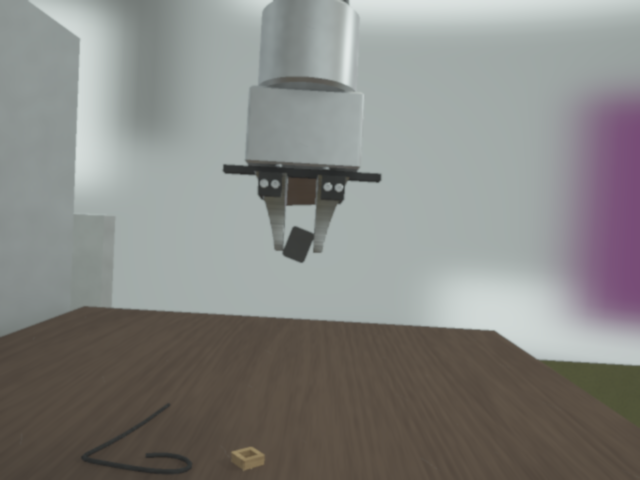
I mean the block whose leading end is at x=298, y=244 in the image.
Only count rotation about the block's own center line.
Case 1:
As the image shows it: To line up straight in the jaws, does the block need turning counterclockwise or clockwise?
counterclockwise

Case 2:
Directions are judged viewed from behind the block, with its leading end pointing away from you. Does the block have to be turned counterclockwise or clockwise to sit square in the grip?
clockwise

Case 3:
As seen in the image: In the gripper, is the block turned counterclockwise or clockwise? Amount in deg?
19° clockwise
